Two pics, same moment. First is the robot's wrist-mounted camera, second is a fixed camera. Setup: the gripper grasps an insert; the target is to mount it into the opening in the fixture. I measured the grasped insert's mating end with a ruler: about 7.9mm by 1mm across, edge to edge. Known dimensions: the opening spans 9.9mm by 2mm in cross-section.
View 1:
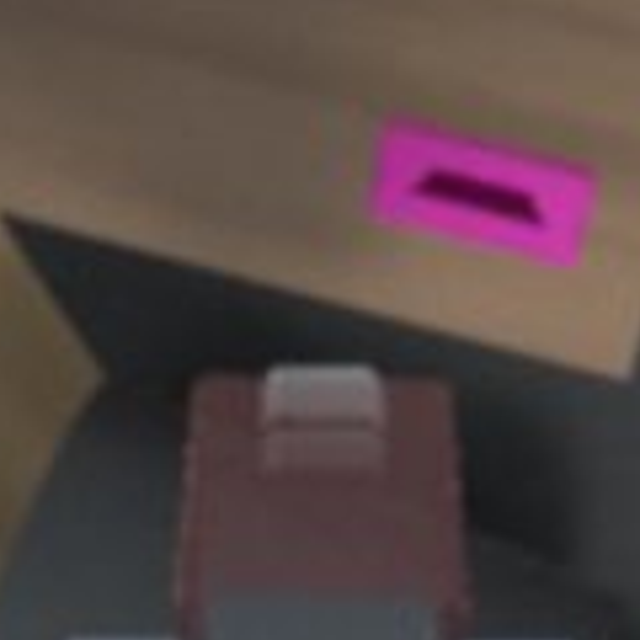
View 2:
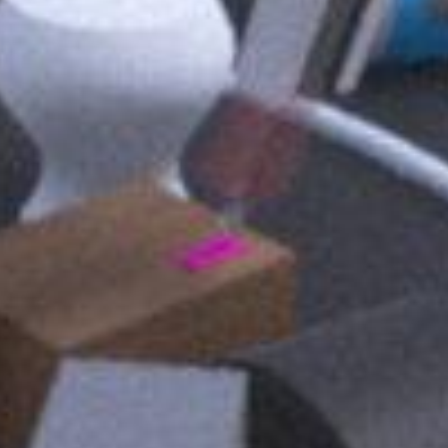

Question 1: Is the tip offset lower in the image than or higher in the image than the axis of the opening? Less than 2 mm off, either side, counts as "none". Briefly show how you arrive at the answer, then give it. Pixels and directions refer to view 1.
Tip at (323, 374), opening at (479, 195)
Gap along the axis ≈ 11.2 mm
Pushed straight in, it lands at (354, 328)
Its miss has a component of 136.6 px down in the image
Scale that way ≈ 14.07 px/mm
Offset = 136.6 / 14.07 = 9.7 mm
Answer: lower
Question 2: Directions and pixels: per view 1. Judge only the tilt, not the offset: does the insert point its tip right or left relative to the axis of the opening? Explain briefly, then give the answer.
Tip at (323, 374)
20 mm back along its center line: (322, 546)
If it were straight, that would be at (256, 475)
The difference has a component of 60.1 px right
At about 16.71 px/mm, that's 60.1 / 16.71 = 3.6 mm
Its rear end leans asin(3.6 / 20) = 10° that way, so its tip points left
Answer: left
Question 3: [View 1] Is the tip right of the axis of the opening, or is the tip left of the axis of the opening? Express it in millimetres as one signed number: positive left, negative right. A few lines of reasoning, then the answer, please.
Tip at (323, 374), opening at (479, 195)
Gap along the axis ≈ 11.2 mm
Pushed straight in, it lands at (354, 328)
Its miss has a component of 127.7 px left
Scale that way ≈ 14.04 px/mm
Offset = 127.7 / 14.04 = 9.1 mm
Answer: 9.1
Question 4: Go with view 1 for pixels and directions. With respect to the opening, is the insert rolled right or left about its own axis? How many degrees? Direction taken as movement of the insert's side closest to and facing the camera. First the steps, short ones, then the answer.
Across its tip, its midline runs from (267, 373) to (380, 375)
Matched to the opening, that would run from (267, 364) to (379, 383)
So it's rolled about 10° left
Answer: 10° left
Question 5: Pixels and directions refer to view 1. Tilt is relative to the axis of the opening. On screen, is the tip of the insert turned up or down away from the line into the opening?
up
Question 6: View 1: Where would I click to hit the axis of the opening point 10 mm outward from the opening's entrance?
(460, 229)
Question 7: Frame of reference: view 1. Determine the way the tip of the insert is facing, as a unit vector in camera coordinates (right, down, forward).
[-0.06, -0.63, 0.77]
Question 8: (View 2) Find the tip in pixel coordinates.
(227, 229)
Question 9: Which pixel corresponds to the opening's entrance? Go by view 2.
(211, 249)
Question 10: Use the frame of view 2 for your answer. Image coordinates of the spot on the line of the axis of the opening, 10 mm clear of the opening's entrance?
(212, 204)
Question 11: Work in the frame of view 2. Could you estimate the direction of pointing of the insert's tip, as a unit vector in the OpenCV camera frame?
[-0.34, 0.85, 0.40]
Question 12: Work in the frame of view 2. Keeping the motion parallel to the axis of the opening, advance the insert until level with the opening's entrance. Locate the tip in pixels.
(226, 281)
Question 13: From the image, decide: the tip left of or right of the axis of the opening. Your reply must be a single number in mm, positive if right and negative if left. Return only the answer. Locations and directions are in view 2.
3.0
